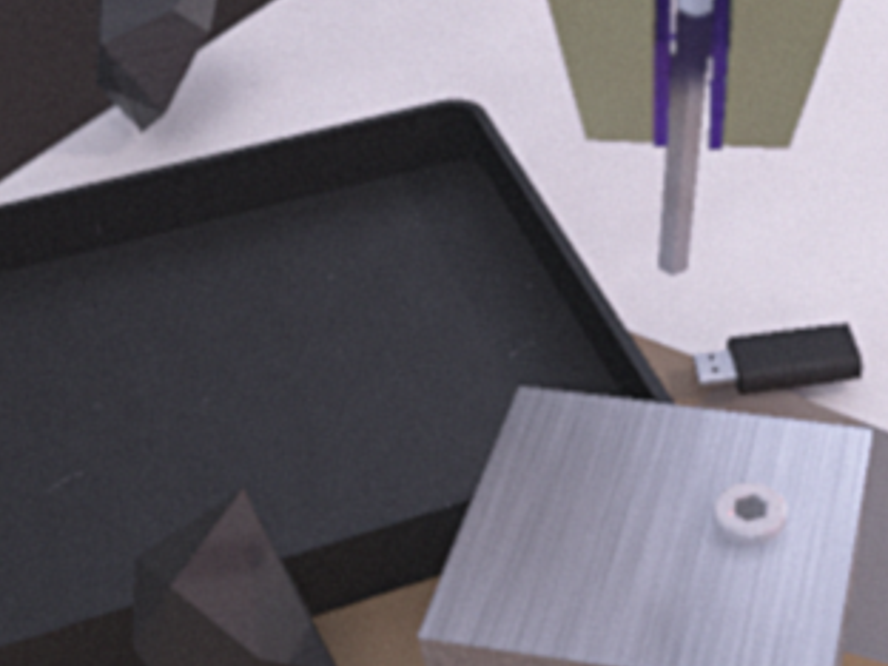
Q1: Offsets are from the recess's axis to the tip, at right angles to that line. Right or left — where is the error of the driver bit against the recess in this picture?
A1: Left
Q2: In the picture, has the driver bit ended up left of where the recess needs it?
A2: Yes
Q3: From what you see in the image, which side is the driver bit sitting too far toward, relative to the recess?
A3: The left
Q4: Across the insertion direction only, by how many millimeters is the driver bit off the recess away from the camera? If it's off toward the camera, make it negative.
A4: +11.3 mm
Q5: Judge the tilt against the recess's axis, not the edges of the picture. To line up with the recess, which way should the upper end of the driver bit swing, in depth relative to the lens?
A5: Away from the lens
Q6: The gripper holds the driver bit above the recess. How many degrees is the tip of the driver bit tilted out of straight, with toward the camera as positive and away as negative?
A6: -13°
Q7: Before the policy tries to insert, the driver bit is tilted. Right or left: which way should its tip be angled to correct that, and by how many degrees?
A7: Right, 5 degrees
